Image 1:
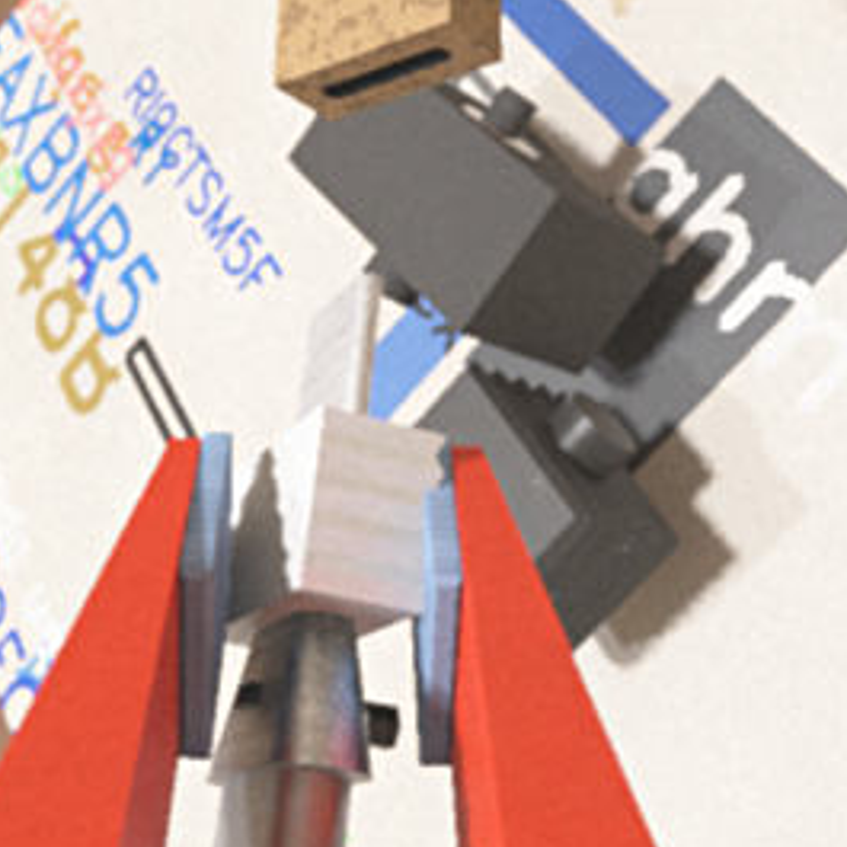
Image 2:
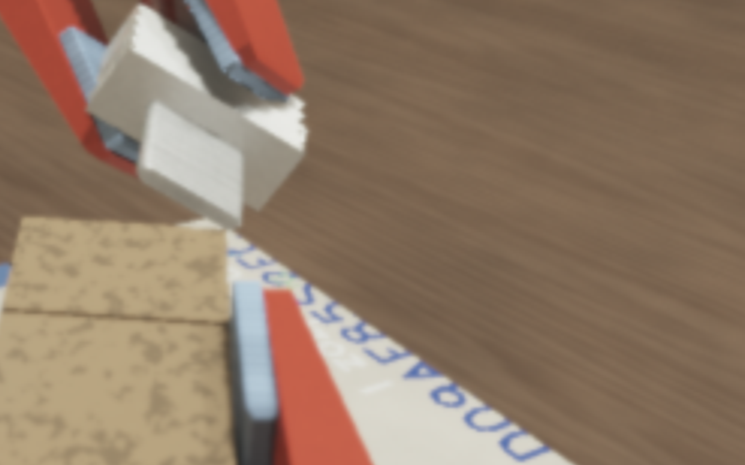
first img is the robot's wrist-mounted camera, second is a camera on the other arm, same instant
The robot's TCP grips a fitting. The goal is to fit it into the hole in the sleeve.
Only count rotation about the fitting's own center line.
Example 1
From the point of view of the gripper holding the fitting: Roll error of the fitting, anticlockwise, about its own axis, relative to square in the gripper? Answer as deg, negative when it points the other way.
-21
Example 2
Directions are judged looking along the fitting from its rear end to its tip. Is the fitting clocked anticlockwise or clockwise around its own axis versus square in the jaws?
clockwise
